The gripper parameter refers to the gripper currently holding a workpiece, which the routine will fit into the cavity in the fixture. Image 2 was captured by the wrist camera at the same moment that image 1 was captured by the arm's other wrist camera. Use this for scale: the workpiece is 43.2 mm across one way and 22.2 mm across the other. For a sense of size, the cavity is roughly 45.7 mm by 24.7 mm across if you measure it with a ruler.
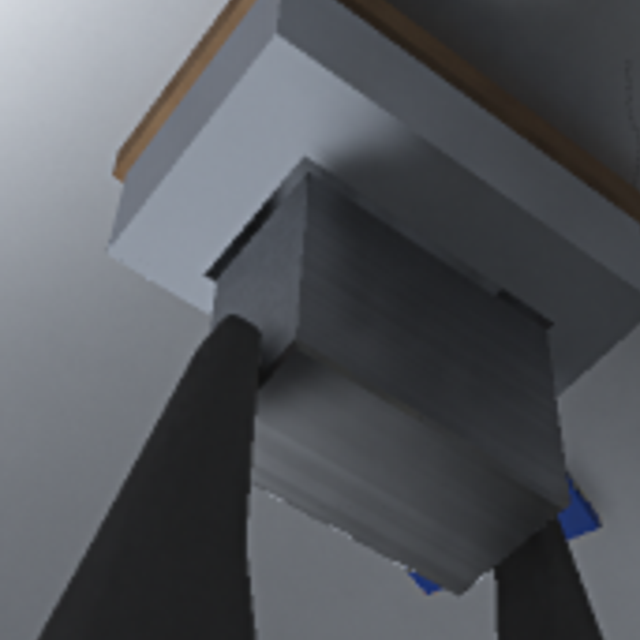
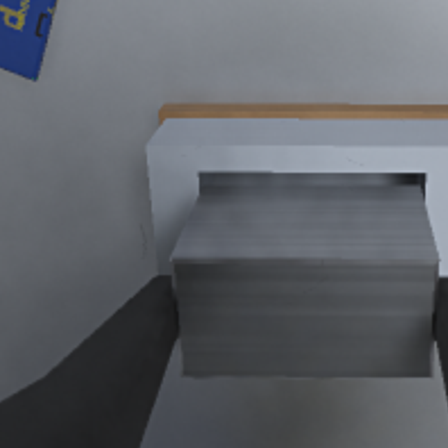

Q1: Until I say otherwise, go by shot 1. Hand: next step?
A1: It's lined up and straight, so slide it straight in.
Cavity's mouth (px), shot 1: [381, 299]
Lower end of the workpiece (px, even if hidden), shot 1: [384, 302]
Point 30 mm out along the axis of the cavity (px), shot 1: [381, 435]
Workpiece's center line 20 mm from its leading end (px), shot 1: [384, 389]
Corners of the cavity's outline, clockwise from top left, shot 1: [304, 155], [554, 323], [448, 423], [203, 275]
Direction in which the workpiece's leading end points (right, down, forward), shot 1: [0.00, -0.68, 0.74]
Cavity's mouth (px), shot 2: [312, 230]
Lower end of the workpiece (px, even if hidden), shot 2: [312, 236]
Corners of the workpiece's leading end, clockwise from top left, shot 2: [208, 187], [416, 187], [412, 282], [214, 281]
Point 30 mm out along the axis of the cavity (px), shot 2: [307, 293]
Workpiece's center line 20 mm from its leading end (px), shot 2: [309, 276]
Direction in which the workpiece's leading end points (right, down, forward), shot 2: [0.00, -0.43, 0.90]
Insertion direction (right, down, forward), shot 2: [0.00, -0.43, 0.90]
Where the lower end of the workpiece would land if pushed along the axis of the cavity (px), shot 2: [313, 233]
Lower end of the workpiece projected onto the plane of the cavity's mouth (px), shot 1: [384, 296]
